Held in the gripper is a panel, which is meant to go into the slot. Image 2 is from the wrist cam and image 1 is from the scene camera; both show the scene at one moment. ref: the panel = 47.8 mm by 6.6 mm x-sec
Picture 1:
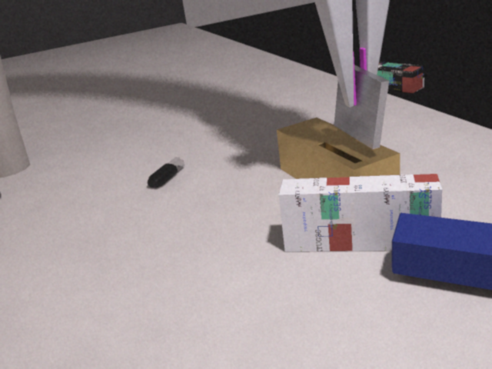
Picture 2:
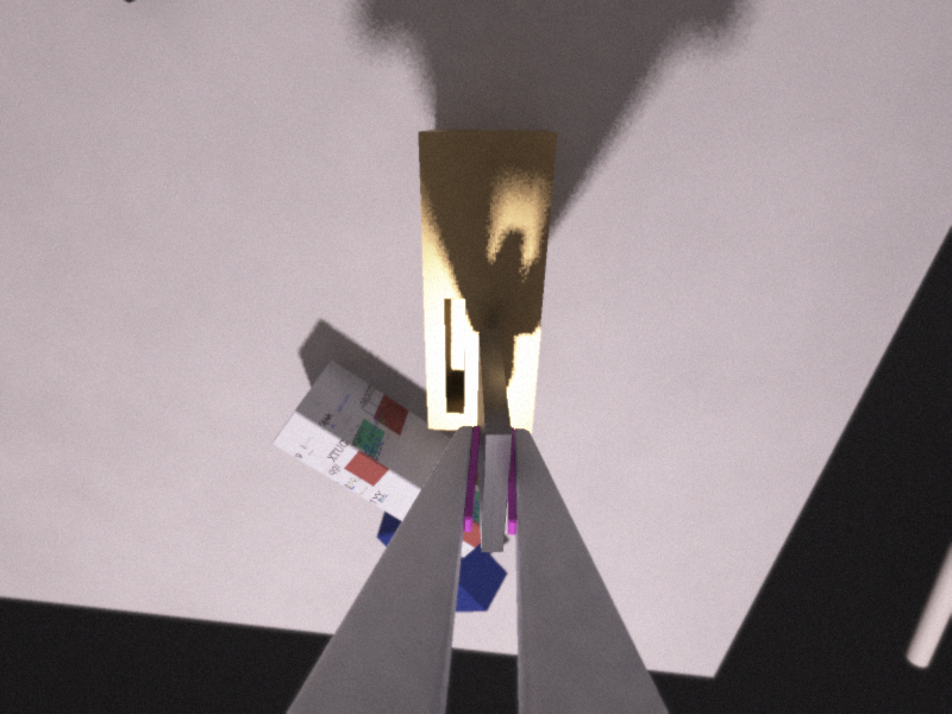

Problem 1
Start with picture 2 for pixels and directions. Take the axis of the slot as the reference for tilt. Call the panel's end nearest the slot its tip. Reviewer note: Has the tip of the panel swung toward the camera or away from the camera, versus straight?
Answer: The tip has swung 6° toward the camera.
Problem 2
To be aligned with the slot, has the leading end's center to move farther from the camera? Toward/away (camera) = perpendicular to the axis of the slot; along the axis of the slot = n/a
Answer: no
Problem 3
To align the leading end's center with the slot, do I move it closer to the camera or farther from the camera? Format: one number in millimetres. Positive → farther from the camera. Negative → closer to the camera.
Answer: -3.0
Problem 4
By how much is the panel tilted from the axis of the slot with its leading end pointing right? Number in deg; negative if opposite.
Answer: -6
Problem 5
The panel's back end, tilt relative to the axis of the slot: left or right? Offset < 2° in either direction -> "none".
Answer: right
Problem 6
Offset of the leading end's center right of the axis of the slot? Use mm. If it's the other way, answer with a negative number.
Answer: 13.0
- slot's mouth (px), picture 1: (339, 152)
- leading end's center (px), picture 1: (355, 136)
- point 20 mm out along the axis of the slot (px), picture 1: (338, 127)
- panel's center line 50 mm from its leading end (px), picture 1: (363, 72)
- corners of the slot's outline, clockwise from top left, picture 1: (317, 144), (325, 142), (363, 160), (355, 163)
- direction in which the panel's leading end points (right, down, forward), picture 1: [0.00, 0.87, 0.50]
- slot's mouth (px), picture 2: (455, 359)
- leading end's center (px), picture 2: (486, 385)
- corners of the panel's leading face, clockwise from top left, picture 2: (478, 328), (498, 328), (493, 434), (476, 434)
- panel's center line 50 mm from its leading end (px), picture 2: (495, 497)
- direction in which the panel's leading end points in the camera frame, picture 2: [-0.01, -0.56, 0.83]
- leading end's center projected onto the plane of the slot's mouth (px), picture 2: (487, 371)
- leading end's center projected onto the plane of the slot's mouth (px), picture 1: (356, 149)
